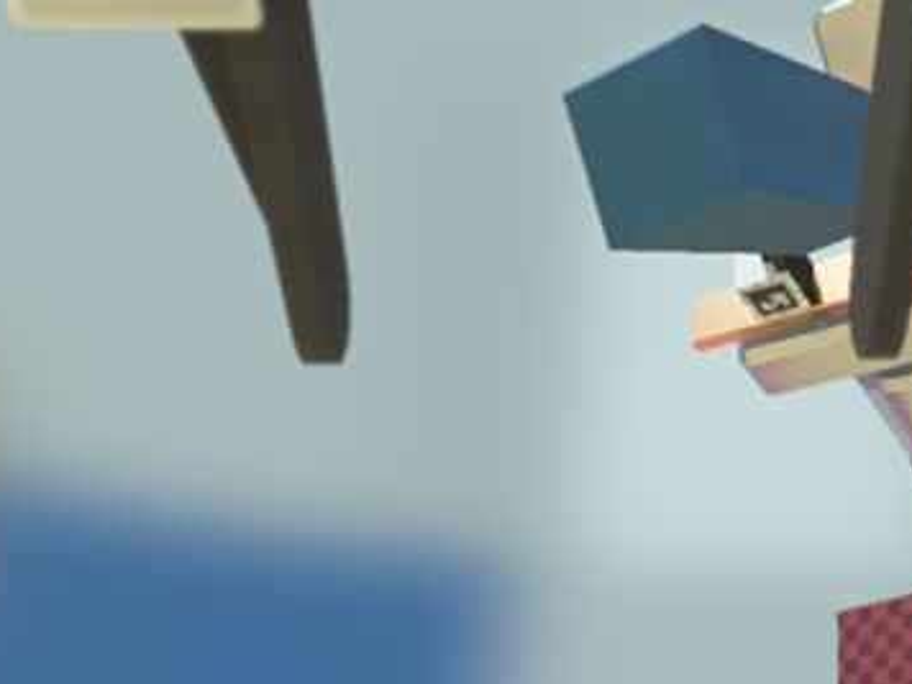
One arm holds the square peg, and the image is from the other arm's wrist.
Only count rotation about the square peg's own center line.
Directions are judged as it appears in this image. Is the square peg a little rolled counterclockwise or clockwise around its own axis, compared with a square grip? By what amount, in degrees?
Counterclockwise, 4 deg

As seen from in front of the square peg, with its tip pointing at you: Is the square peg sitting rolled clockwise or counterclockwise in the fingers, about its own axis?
Counterclockwise

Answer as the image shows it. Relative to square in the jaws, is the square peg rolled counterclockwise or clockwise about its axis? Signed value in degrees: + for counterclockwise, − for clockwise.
4
